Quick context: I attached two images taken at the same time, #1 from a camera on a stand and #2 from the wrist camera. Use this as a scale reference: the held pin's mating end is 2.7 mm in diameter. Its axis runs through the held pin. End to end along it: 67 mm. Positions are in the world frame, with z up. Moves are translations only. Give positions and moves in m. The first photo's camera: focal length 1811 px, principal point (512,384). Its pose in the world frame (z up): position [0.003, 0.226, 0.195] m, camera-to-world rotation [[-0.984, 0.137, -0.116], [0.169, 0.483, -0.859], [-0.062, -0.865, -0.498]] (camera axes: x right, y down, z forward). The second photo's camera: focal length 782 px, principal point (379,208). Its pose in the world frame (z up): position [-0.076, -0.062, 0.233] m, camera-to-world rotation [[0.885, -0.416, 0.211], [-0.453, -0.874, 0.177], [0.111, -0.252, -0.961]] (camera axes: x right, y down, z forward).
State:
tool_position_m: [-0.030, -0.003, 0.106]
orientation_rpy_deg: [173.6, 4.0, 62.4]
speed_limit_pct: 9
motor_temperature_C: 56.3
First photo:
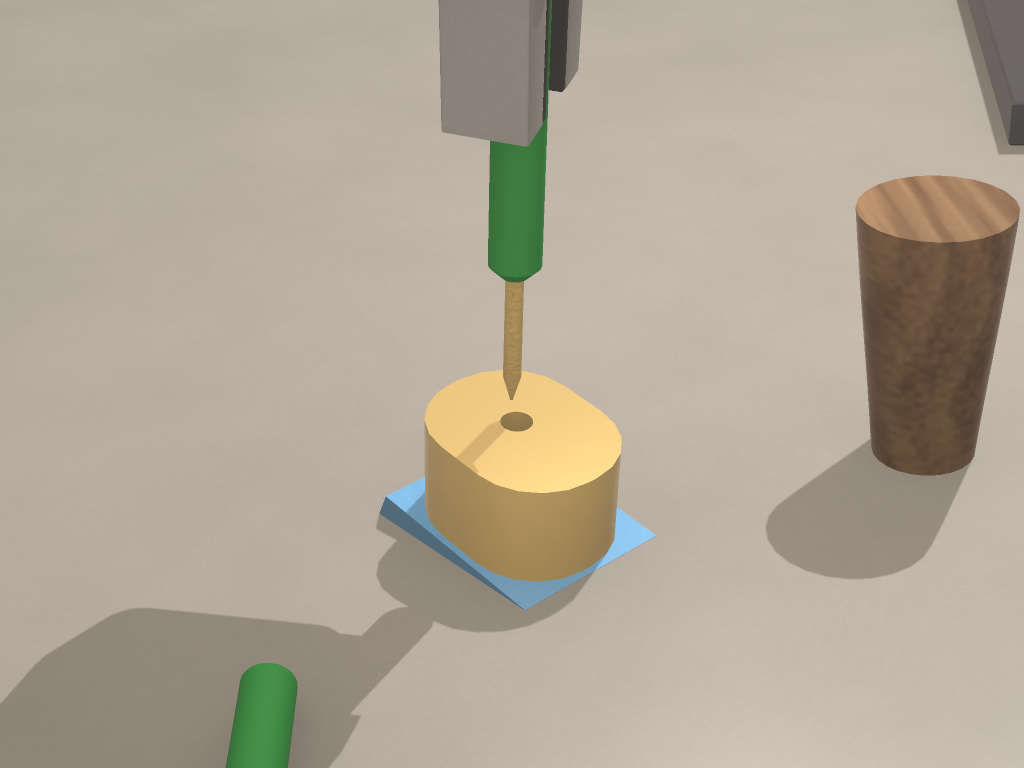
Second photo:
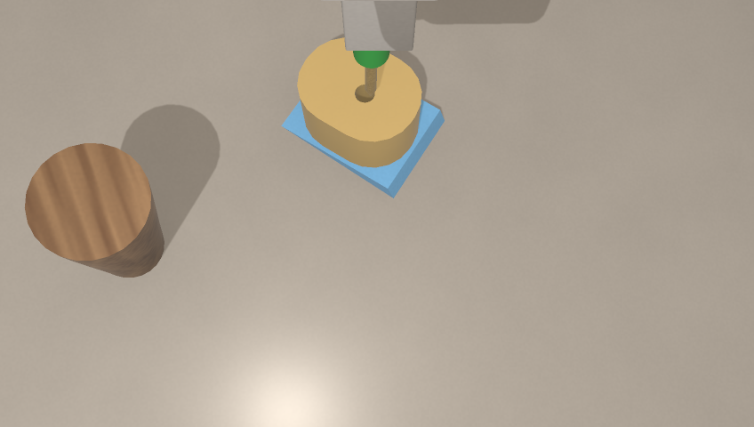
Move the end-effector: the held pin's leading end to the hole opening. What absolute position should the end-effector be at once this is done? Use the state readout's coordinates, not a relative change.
[-0.030, -0.001, 0.103]
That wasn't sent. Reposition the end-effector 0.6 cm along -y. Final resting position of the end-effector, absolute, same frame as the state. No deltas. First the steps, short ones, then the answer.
Now at [-0.030, -0.003, 0.106]
Move by [0.000, -0.006, 0.000]
x: -0.030 + 0.000 = -0.030
y: -0.003 - 0.006 = -0.009
z: 0.106 + 0.000 = 0.106
=> [-0.030, -0.009, 0.106]
